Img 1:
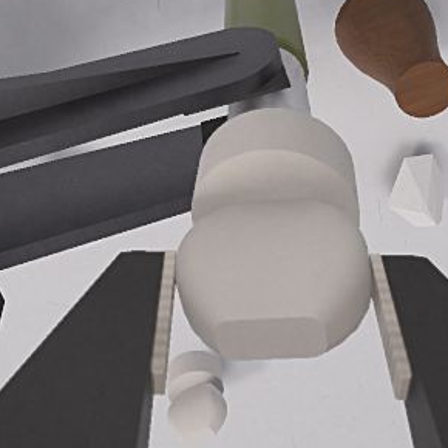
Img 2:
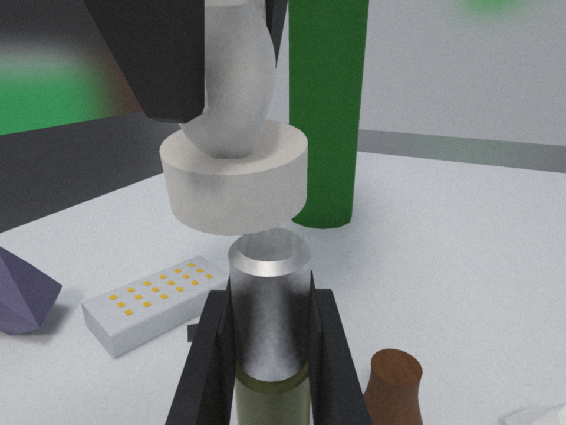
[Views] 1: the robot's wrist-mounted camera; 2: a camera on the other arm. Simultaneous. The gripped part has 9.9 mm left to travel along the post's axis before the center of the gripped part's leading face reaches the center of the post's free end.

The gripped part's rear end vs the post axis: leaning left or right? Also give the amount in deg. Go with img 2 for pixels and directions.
1 degree left
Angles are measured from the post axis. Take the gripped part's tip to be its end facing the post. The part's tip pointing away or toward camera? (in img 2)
away
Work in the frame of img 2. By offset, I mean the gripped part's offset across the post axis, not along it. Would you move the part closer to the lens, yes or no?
Yes
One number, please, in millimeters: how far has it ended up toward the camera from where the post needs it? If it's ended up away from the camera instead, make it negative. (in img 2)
-1.6 mm
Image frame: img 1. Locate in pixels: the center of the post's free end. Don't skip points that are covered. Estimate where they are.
(273, 164)
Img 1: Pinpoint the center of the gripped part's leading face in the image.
(276, 172)
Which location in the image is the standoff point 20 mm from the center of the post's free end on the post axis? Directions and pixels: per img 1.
(280, 241)
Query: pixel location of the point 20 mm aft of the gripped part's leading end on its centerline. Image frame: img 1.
(273, 259)
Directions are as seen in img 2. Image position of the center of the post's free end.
(269, 243)
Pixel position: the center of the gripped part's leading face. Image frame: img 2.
(239, 197)
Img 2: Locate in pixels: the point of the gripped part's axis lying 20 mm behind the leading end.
(230, 94)
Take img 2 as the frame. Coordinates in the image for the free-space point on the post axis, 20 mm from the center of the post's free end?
(267, 149)
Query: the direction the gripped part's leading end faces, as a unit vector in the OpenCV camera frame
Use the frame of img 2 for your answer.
[0.02, 0.84, 0.54]
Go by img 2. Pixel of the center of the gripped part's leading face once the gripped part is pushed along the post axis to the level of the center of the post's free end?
(242, 240)
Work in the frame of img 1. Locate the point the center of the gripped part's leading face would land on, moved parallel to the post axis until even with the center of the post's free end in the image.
(273, 138)
